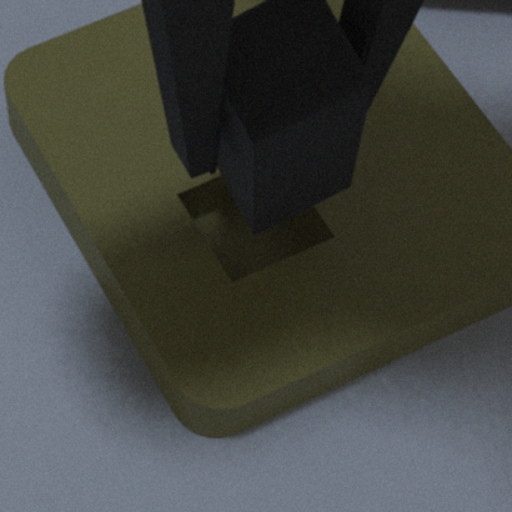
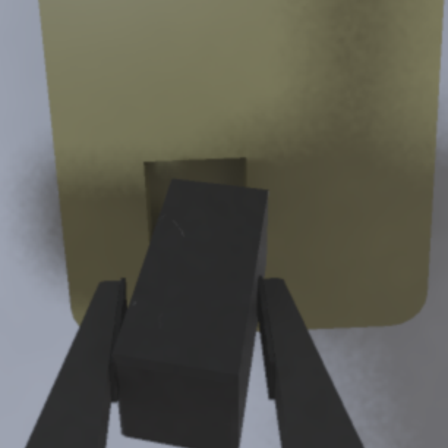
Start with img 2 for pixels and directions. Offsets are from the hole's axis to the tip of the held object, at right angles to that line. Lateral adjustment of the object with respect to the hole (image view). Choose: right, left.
Left

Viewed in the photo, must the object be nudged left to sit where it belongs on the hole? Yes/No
Yes

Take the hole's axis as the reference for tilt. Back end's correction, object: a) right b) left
a

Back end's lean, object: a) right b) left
b

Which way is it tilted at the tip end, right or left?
right

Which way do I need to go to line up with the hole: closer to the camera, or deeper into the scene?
Deeper into the scene.

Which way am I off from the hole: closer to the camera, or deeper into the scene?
Closer to the camera.

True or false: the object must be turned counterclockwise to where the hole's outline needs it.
True

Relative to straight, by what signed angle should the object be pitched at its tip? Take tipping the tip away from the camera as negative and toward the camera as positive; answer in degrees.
-10.0°

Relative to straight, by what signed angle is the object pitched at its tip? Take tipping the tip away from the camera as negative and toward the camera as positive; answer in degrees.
+10.0°

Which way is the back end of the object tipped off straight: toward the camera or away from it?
The back end is tipped away from the camera.
